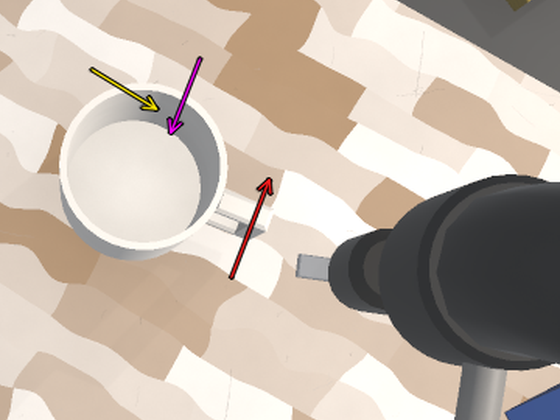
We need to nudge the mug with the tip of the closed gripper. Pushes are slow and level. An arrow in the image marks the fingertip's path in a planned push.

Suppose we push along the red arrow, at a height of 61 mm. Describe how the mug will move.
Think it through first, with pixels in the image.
The push goes from [231, 277] to [269, 179].
In the image, it goes mostly up.
The center of mass is at [147, 183]. Projected to the push's height, it's at [150, 179].
The push's line passes right of the center of mass.
Pushing up, right of the center of mass, turns it counterclockwise.
Answer: It slides, and turns counterclockwise by about 25° (seen from above).
